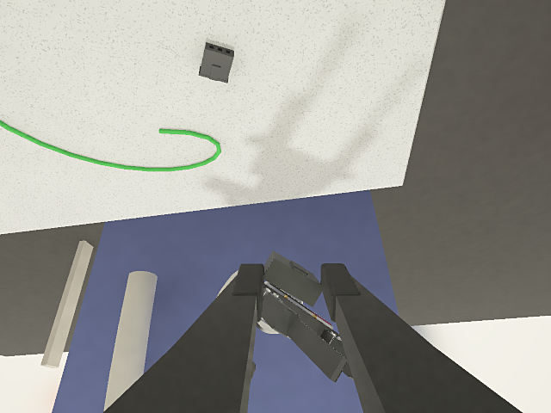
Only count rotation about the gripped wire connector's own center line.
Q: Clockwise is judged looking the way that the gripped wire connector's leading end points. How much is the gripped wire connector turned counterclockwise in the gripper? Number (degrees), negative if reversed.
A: -30.4
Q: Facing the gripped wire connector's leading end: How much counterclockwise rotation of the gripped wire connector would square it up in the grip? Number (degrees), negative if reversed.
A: -30.4
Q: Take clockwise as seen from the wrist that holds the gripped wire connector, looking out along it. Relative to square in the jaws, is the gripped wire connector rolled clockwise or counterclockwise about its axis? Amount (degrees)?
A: Clockwise, 30.4°
